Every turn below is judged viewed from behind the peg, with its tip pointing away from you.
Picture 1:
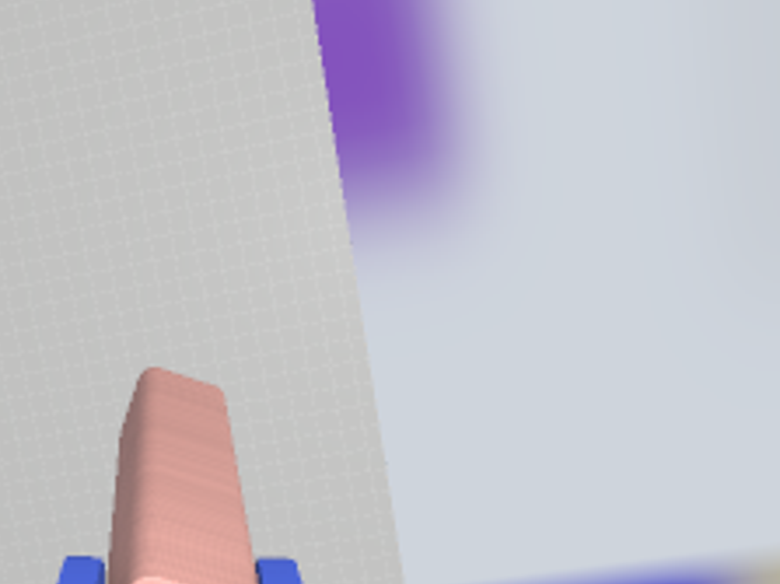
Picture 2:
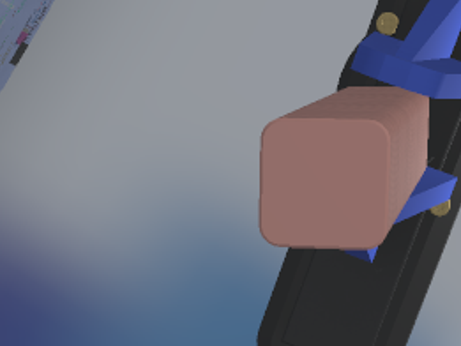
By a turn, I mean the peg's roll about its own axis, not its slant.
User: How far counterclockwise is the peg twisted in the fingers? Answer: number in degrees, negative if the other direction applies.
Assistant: -18

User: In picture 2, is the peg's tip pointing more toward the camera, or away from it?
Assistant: Toward

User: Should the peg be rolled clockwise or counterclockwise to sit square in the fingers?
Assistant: Counterclockwise
